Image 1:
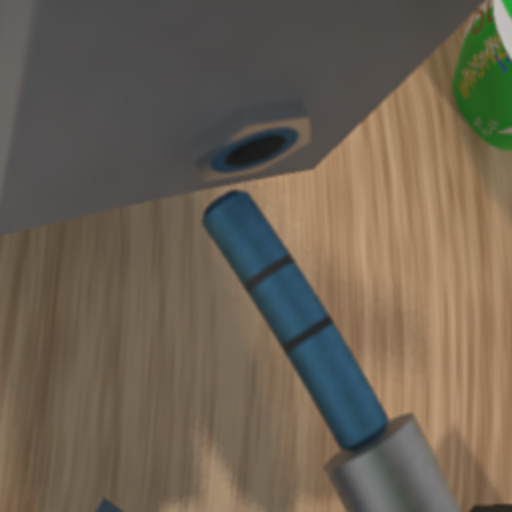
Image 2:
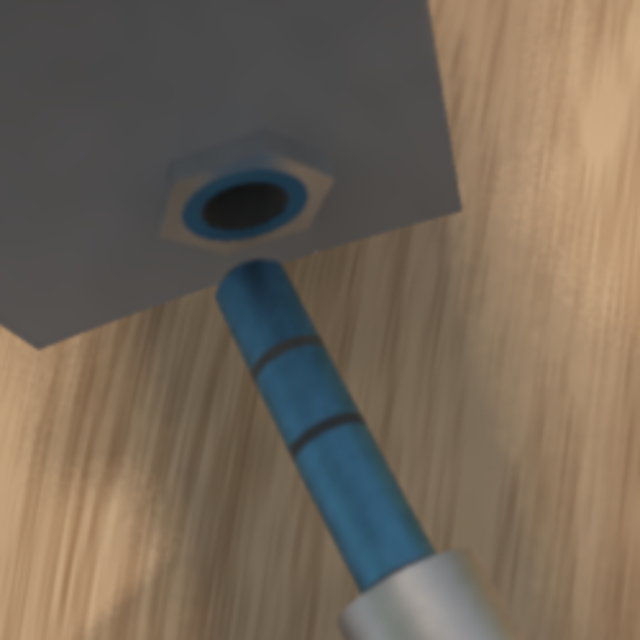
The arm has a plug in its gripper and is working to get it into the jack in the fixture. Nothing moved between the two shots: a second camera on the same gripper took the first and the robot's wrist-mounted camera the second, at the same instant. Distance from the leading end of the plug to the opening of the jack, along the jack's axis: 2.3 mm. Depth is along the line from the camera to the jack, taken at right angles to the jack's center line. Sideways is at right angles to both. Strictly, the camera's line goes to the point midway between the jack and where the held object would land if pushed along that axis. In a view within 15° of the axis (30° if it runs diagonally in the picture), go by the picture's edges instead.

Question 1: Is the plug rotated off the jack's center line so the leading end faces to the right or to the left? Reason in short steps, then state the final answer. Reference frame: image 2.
Leading end at (246, 276)
30 mm back along its center line: (406, 588)
If it were straight, that would be at (323, 626)
The difference has a component of 87.8 px to the right
At about 13.36 px/mm, that's 87.8 / 13.36 = 6.6 mm
Its back end leans asin(6.6 / 30) = 13° that way, so its leading end points to the left
Answer: Left
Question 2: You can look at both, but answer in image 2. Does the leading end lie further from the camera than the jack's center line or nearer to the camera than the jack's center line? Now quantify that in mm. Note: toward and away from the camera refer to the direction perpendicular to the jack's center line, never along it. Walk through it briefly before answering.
Image 2: leading end at (246, 276), jack at (245, 206)
Image 1: leading end at (220, 201), jack at (254, 150)
Let g be the gap along the axis, d the offset away from image 2's camera, and s the offset to the right in image 2
s ≈ -1.0 mm
In image 2 it looks 5.8 mm out along the axis: 0.85 g + 0.53 d = 5.8
In image 1 it looks -5.8 mm across the axis (right is positive): -0.7 d + 0.71 s = -5.8
Solving: g = 2.3 mm, d = 7.3 mm
Answer: Further, 7.3 mm
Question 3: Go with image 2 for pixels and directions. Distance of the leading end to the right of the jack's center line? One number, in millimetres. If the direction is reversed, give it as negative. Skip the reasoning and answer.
-1.0
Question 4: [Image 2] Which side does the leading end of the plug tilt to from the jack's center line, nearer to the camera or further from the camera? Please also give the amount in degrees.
Further, 6 degrees
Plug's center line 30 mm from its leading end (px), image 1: (368, 441)
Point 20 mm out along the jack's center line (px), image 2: (293, 443)
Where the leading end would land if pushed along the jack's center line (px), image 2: (241, 253)
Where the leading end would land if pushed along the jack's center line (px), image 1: (212, 182)
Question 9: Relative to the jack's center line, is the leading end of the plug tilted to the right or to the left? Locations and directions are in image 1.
Left
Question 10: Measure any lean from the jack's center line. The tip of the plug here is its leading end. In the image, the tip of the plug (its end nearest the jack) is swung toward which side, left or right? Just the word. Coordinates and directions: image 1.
left
